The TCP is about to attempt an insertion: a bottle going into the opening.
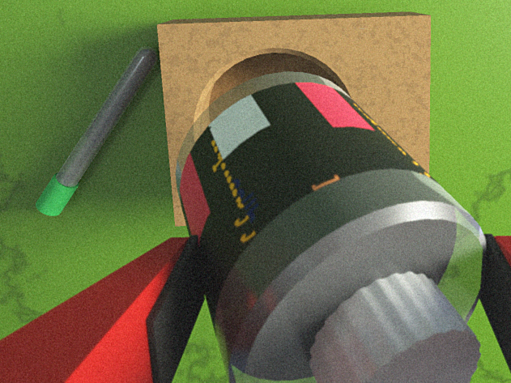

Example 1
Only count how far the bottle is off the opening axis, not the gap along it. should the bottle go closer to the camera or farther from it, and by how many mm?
farther from the camera, 5.0 mm
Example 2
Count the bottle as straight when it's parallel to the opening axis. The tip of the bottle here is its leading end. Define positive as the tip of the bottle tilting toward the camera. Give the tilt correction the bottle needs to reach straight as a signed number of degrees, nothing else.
-15
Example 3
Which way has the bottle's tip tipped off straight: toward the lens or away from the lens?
Toward the lens, by 15°.
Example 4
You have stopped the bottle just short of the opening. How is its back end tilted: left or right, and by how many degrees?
Right, 19°
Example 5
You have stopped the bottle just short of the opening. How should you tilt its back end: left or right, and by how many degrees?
Left, 19°
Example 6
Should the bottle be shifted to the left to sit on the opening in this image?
No
